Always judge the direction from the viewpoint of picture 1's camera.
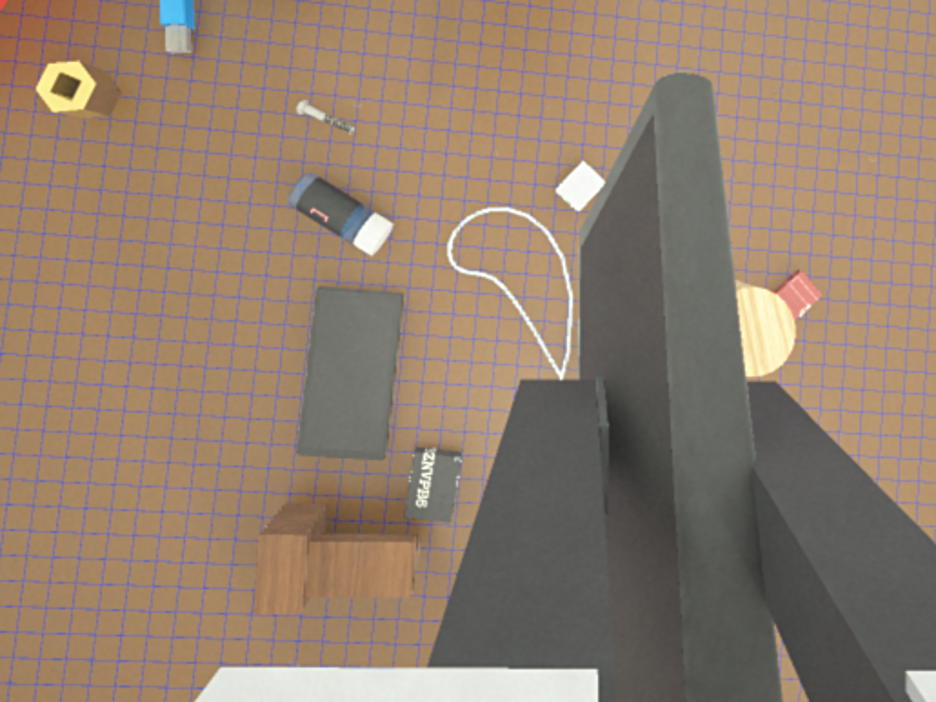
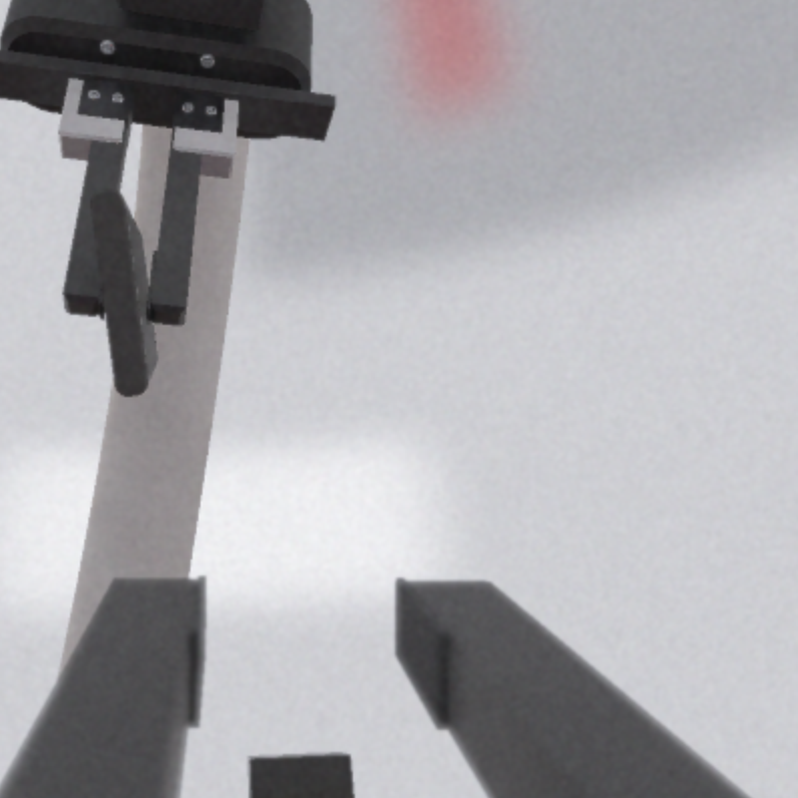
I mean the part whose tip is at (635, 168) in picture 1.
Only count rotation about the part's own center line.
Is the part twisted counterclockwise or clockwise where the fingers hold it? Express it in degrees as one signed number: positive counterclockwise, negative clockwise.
-13.2
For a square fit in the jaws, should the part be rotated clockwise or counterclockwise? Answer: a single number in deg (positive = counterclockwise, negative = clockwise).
13.2
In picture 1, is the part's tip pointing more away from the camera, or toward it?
away
